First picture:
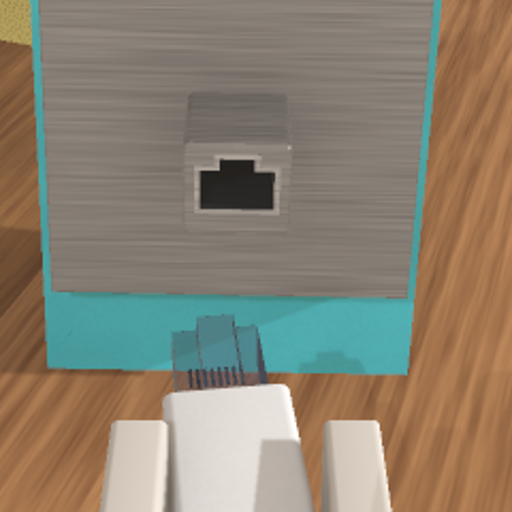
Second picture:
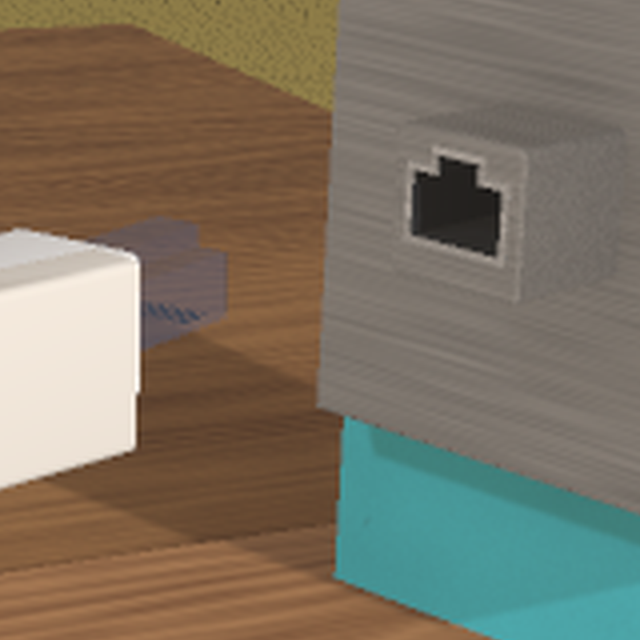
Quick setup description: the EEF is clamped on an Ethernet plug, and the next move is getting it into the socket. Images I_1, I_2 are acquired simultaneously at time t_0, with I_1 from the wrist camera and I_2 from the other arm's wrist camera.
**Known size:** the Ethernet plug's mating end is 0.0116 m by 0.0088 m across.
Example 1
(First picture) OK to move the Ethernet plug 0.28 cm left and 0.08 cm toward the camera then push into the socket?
Not yet. That move goes the wrong way. Tilt the Ethernet plug's rear end 7° left and 2° toward the camera, pivoting on its leading end. Shift the Ethernet plug 0.28 cm right and 0.08 cm toward the camera. Then push it straight in.
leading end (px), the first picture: x=214, y=346
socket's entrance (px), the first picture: x=236, y=190
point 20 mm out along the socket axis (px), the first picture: x=236, y=261
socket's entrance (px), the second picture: x=455, y=213
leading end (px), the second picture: x=179, y=274
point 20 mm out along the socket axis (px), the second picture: x=329, y=242
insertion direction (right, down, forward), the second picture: [0.66, -0.09, 0.74]
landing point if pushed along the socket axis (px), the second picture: x=435, y=215
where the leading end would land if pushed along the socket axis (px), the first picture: x=219, y=194
